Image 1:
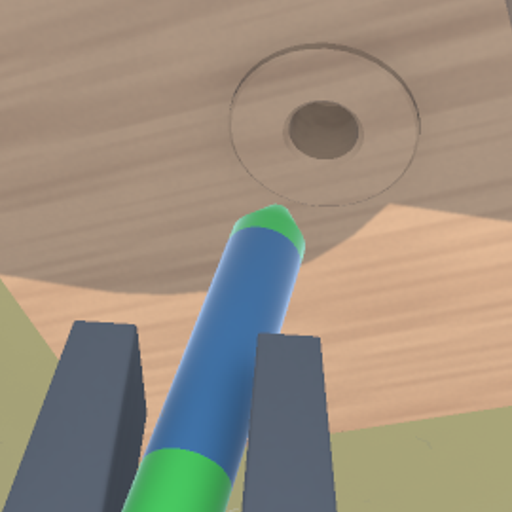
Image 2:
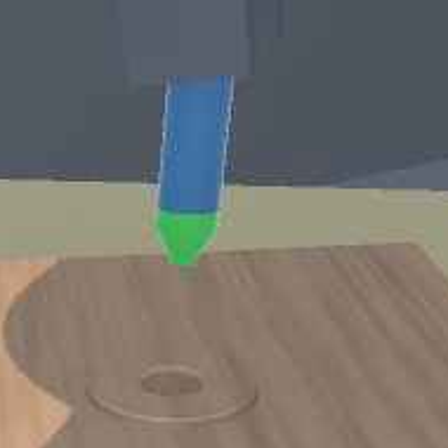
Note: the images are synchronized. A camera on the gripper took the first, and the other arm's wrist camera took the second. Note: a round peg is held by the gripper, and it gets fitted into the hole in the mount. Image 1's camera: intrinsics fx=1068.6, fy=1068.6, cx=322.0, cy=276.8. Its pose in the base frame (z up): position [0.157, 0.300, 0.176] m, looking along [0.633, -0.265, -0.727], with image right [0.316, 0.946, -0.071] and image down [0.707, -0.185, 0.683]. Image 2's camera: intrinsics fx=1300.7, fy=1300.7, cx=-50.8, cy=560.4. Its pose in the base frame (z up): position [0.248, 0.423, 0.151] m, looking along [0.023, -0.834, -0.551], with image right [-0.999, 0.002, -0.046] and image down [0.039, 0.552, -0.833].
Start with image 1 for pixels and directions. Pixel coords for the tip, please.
(277, 214)
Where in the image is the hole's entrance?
(323, 134)
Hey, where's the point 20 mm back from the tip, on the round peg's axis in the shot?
(230, 349)
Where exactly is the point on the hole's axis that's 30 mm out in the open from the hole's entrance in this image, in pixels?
(300, 324)
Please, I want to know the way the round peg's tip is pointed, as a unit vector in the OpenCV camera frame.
[0.18, -0.65, 0.73]
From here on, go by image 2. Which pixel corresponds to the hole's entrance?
(171, 380)
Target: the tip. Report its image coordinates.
(182, 263)
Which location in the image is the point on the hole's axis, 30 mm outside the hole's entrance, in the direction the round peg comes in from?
(184, 145)
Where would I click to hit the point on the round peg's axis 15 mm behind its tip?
(194, 139)
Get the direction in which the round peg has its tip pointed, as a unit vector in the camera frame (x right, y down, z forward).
[-0.02, 0.88, 0.47]
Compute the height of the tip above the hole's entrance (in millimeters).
14.3
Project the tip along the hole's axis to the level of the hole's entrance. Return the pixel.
(176, 368)
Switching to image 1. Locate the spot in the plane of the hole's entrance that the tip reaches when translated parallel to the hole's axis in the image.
(290, 133)
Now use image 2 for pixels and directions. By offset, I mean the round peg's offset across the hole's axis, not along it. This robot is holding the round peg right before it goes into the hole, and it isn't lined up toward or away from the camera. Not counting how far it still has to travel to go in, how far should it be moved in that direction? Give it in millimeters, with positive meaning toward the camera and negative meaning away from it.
+3.7 mm
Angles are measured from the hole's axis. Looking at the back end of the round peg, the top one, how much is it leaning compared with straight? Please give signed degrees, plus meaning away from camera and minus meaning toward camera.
+6°
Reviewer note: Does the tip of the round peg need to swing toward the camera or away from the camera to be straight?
The tip needs to swing 6° away from the camera.
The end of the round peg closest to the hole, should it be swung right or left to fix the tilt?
It should be swung right.
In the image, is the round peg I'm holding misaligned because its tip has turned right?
No
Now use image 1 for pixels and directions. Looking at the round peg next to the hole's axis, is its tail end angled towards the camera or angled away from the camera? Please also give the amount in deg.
1 degree towards
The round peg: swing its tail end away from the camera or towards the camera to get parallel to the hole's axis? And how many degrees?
1 degree away
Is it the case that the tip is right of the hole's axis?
No
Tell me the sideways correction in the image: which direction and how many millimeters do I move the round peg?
Right, 3.7 mm
